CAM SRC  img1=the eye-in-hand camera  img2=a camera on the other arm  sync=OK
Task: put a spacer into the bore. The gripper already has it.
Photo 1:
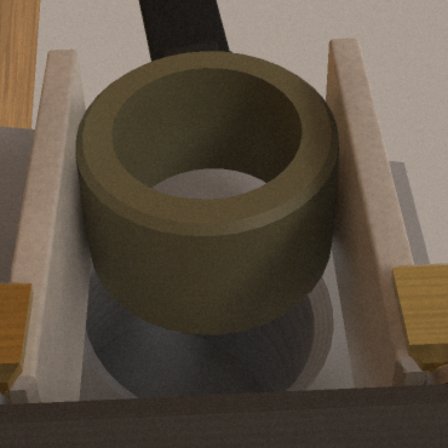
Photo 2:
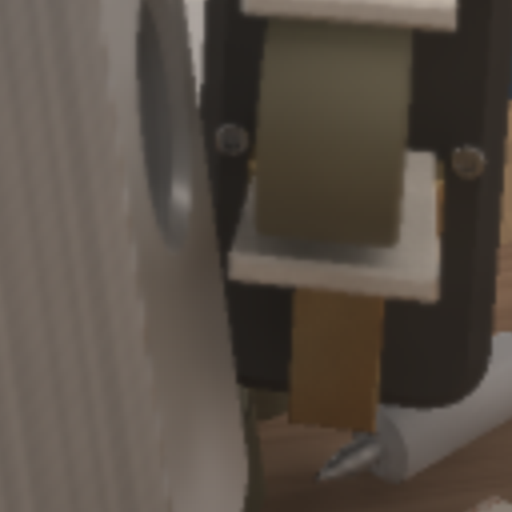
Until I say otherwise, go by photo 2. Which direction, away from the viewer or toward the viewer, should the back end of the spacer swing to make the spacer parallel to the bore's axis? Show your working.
If it were straight, the spacer would be seen about 84° from end-on
It's seen about 86° from end-on
Its back end leans 86 - 84 = 2° away from the viewer, so its leading end points toward the viewer
Answer: toward
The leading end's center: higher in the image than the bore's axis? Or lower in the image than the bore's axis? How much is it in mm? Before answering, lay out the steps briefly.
Leading end at (267, 112), bore at (165, 113)
Gap along the axis ≈ 12.4 mm
Pushed straight in, it lands at (165, 121)
Its miss has a component of 8.1 px toward the bottom of the picture
Scale that way ≈ 8.44 px/mm
Offset = 8.1 / 8.44 = 1.0 mm
Answer: 1.0 mm lower
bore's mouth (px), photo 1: (202, 299)
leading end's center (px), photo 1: (210, 231)
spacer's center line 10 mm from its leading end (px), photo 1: (208, 170)
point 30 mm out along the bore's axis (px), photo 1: (244, 125)
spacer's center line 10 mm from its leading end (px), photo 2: (351, 120)
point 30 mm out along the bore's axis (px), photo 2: (415, 91)
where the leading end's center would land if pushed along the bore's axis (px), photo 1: (195, 296)
